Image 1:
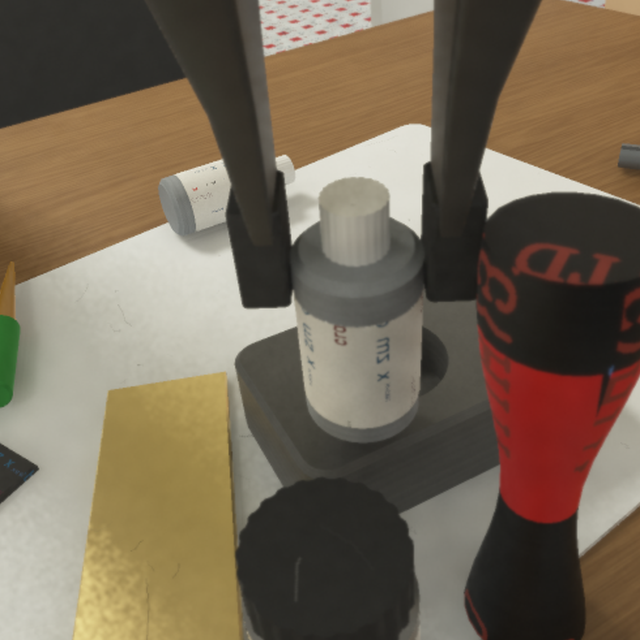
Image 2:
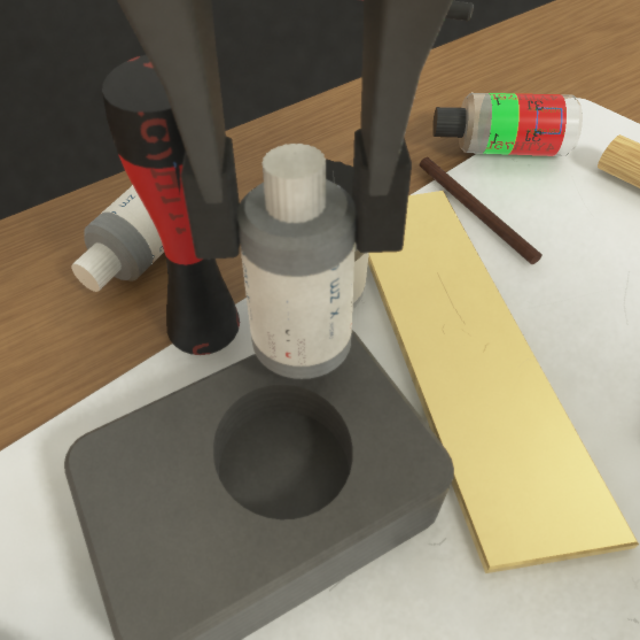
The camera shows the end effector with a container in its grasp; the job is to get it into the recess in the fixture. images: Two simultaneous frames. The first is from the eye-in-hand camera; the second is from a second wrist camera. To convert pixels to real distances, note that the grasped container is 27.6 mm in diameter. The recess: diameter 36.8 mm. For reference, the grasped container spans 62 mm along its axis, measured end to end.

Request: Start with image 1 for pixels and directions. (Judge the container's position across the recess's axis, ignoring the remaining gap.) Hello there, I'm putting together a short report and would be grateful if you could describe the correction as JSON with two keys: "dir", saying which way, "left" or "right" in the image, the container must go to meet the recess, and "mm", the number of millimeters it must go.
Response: {"dir": "right", "mm": 6}
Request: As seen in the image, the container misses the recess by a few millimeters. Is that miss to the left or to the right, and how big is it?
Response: To the left, 6 mm
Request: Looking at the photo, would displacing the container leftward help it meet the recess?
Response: No
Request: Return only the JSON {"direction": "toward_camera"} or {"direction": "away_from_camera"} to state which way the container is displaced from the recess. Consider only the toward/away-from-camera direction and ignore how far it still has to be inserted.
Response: {"direction": "toward_camera"}
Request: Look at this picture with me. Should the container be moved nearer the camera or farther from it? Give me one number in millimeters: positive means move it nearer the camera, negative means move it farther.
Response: -26 mm
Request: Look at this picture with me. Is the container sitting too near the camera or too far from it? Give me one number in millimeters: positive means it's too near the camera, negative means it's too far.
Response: +26 mm
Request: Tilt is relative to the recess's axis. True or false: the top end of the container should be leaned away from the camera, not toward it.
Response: True
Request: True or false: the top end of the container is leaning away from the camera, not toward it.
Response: False
